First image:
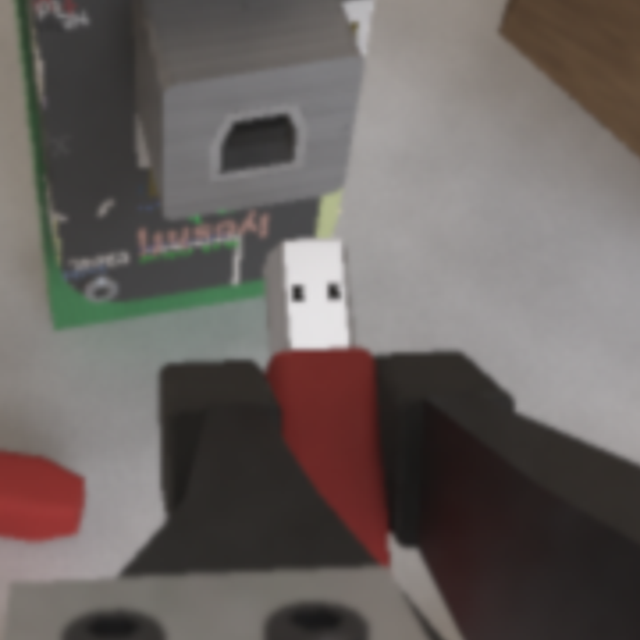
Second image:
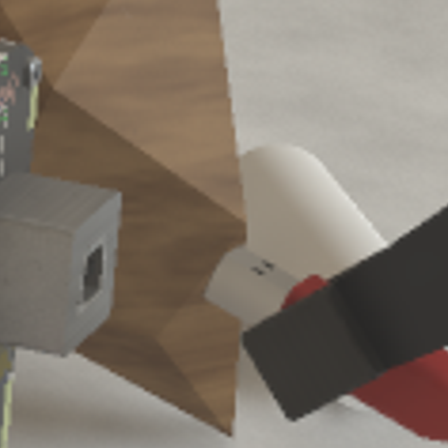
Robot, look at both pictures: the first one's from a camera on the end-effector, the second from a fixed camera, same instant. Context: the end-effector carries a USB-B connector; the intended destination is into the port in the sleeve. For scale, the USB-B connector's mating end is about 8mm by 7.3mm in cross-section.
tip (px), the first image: [306, 252]
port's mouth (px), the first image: [258, 142]
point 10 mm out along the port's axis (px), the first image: [279, 210]
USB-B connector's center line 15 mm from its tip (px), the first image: [317, 393]
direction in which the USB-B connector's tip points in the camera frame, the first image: [-0.04, -0.98, 0.20]
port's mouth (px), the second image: [92, 273]
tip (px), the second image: [222, 269]
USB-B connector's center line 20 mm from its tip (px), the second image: [335, 335]
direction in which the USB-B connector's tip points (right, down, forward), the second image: [-0.78, -0.50, 0.37]
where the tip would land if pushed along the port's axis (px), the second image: [95, 243]
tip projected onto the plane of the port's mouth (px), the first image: [262, 109]

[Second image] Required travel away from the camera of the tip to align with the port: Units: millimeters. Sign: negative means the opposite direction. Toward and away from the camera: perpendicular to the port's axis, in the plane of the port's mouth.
1.8

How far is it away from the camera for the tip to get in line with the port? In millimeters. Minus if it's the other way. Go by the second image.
1.8

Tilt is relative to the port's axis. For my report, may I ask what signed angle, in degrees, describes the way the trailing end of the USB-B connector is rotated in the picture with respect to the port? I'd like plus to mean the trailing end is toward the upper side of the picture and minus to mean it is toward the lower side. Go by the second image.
-19°

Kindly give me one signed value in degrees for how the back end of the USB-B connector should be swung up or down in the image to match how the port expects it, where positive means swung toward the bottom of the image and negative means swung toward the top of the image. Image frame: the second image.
-19°

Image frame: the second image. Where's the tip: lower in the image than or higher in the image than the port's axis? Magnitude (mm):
4.6 mm higher

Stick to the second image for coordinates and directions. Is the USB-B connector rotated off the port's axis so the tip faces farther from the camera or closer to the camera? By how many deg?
1 deg farther

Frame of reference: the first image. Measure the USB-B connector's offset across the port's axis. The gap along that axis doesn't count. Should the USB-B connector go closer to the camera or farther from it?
Farther

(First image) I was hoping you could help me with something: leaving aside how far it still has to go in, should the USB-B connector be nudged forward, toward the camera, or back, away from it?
back
